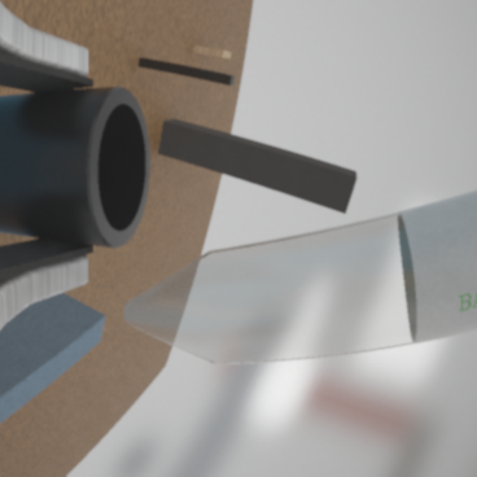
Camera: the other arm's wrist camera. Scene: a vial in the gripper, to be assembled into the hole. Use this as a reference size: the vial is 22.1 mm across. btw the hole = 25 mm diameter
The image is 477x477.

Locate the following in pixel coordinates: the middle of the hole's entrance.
(125, 167)
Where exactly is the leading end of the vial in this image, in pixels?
(131, 312)
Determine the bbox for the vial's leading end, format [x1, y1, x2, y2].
[123, 300, 137, 325]
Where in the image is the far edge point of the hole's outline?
(145, 179)
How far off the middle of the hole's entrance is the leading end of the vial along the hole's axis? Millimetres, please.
1 mm
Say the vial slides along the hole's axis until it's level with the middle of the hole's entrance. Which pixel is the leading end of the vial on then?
(125, 312)
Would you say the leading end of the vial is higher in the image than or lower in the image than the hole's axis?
Lower
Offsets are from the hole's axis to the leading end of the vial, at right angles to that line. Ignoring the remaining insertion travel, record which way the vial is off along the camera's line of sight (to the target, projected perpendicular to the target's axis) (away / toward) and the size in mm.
Away, 10 mm
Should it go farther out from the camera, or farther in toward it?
Farther in toward the camera, 10 mm.
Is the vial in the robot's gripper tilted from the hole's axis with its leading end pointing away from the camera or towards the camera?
Away
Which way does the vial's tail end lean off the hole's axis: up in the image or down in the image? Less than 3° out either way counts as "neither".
Up
